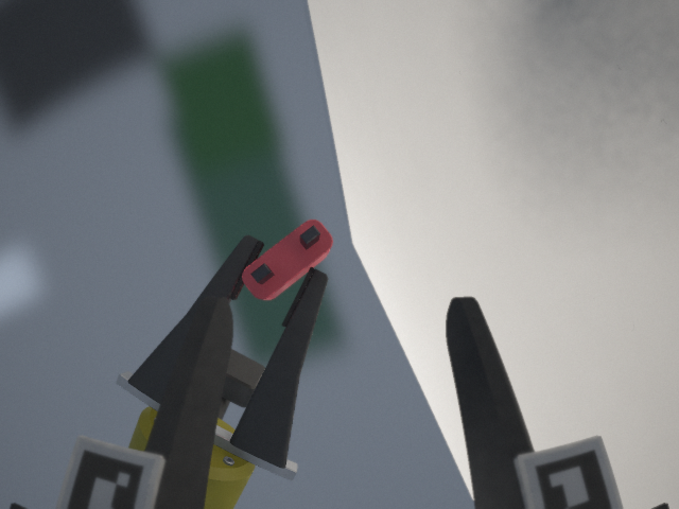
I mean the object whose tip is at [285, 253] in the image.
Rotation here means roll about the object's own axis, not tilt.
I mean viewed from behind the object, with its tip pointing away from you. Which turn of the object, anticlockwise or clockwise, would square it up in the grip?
Clockwise
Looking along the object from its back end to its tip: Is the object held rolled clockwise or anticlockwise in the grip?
Anticlockwise
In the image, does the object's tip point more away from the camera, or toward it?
Toward
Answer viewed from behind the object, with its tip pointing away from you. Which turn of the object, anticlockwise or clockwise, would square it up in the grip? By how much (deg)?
Clockwise, 25°
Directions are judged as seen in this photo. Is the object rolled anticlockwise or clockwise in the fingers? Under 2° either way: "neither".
Clockwise
